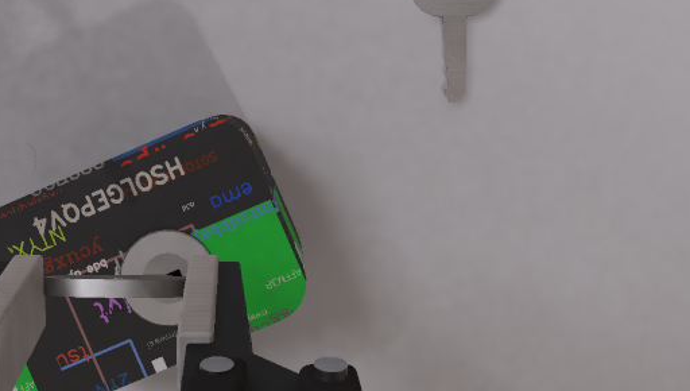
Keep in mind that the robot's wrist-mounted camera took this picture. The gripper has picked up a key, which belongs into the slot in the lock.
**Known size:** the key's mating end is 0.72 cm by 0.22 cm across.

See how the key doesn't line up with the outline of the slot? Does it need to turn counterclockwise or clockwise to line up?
counterclockwise
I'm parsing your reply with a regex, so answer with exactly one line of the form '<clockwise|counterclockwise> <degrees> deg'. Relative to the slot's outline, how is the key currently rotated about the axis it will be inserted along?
clockwise 24 deg
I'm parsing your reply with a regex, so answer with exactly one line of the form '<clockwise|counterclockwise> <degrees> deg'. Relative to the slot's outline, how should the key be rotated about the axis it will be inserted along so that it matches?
counterclockwise 24 deg
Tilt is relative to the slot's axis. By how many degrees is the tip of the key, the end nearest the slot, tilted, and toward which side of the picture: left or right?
2° to the right
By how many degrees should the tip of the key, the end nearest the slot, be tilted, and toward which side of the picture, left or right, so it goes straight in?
2° to the left
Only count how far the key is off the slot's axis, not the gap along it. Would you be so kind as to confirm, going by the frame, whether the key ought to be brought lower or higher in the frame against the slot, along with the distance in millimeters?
Lower, 4.3 mm
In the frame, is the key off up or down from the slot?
up
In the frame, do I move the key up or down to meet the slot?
down
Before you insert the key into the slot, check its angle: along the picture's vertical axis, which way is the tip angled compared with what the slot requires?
Down
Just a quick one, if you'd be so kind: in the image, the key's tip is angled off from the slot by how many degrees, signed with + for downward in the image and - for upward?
+10°
